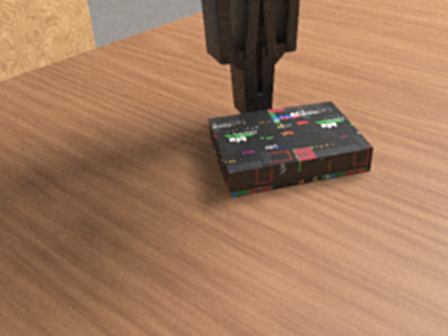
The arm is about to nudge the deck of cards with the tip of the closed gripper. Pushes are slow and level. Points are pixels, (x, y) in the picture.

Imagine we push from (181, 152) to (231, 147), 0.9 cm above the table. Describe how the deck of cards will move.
It slides along with almost no turn.

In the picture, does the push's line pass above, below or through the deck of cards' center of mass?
Through it

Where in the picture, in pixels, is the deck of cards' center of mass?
(286, 144)

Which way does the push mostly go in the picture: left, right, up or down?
right
